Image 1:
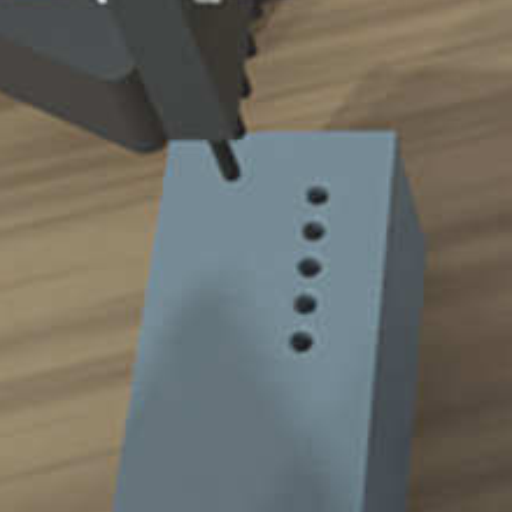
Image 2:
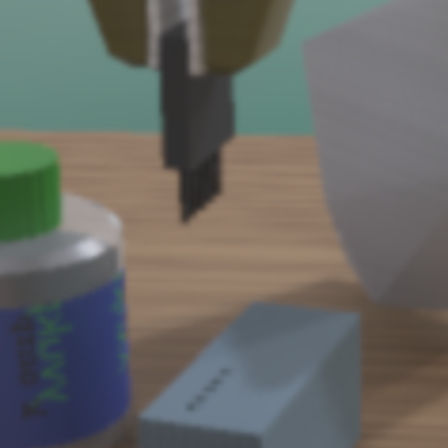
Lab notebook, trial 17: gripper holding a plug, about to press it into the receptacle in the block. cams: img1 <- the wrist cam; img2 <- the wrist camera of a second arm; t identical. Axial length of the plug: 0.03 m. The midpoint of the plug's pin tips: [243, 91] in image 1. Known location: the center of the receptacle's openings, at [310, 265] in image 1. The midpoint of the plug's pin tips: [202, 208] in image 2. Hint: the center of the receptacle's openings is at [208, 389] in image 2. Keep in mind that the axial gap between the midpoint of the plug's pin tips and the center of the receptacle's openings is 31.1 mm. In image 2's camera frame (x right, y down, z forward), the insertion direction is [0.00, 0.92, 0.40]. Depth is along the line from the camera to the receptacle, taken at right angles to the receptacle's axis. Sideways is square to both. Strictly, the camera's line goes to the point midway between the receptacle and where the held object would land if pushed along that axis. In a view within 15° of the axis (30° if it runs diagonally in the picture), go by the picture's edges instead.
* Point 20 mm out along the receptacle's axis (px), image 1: [269, 159]
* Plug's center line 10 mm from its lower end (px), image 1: [217, 22]
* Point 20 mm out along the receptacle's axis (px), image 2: [204, 275]
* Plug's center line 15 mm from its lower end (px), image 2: [198, 116]
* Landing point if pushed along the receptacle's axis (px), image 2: [208, 388]
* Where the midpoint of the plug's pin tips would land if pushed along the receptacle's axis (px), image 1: [310, 266]
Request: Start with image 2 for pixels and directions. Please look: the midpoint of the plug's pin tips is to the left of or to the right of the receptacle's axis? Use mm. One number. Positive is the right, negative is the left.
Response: 0.0
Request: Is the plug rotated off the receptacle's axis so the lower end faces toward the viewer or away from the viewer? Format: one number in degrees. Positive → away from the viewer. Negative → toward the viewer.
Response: 0
